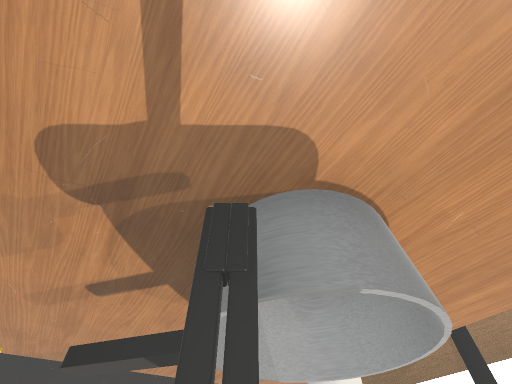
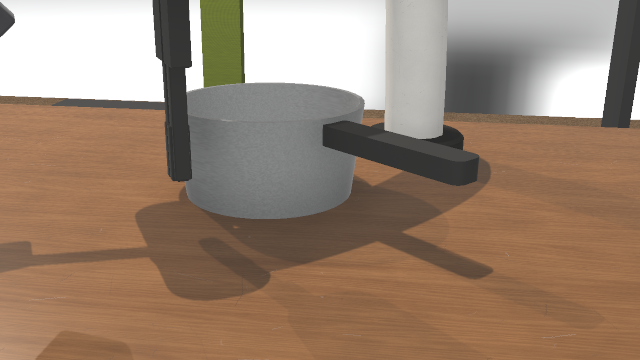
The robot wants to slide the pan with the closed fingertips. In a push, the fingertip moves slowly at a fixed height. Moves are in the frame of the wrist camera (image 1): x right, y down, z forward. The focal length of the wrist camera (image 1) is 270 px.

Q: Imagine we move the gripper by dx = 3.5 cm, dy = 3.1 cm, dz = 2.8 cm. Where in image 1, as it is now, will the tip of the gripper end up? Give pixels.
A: (296, 260)

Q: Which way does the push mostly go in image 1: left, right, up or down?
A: right

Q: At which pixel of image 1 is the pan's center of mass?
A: (296, 283)

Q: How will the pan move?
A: It slides, and turns clockwise by about 10° (seen from above).

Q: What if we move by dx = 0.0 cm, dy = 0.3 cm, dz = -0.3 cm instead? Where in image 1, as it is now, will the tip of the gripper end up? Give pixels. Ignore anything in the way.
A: (231, 219)

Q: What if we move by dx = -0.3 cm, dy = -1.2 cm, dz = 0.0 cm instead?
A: (224, 186)
